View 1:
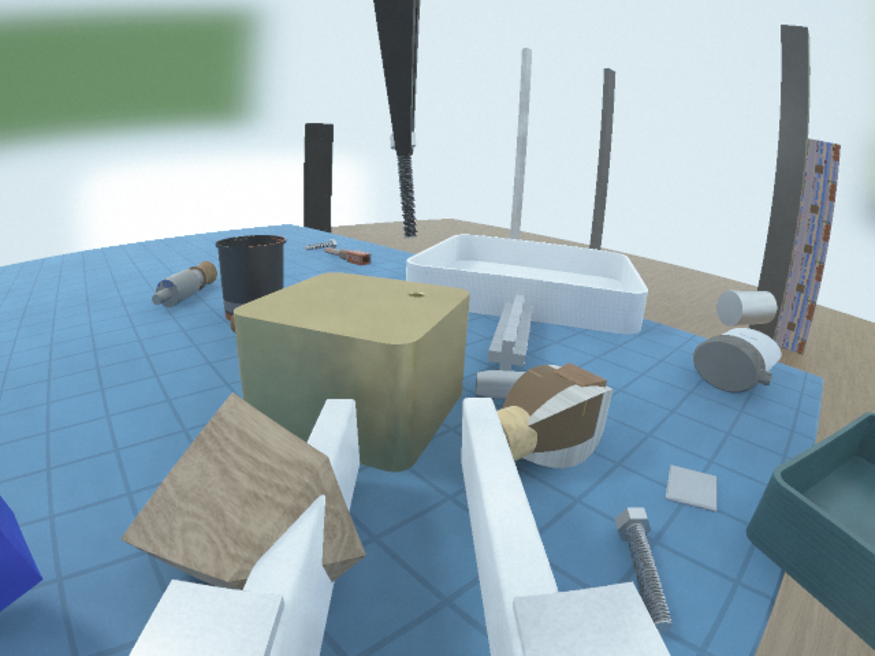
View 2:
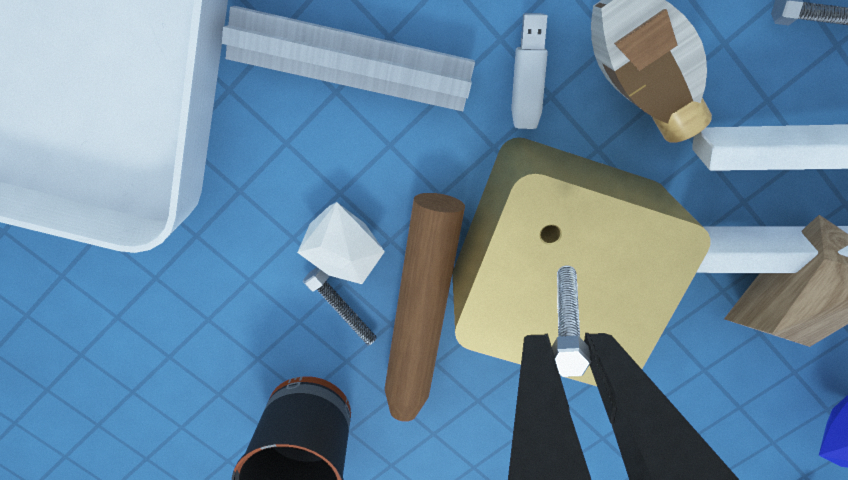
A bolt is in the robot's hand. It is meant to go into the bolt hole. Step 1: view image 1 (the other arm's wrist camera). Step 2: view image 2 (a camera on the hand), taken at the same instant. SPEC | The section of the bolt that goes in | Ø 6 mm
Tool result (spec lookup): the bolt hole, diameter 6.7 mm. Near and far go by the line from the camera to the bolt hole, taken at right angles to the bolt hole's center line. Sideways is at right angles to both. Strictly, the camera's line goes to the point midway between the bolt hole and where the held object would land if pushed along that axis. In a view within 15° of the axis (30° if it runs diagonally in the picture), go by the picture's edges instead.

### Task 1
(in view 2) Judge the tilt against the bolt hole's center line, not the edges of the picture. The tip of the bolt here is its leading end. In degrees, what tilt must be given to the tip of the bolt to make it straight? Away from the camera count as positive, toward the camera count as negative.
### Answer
+4°
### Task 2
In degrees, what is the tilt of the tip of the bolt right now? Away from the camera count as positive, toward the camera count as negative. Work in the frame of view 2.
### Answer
-4°
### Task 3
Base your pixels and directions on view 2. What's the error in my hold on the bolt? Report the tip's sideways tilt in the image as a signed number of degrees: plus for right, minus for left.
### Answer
11°
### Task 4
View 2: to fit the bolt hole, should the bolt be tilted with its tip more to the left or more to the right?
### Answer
left
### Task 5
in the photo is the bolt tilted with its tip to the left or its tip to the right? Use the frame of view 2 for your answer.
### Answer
right
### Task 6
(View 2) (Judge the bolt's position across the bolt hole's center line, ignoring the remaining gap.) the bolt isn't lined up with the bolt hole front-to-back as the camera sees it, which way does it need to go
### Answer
forward, toward the camera
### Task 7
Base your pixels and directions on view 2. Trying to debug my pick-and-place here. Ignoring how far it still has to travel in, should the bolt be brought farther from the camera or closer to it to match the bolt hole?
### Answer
Closer
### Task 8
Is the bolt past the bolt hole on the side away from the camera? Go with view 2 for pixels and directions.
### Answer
Yes
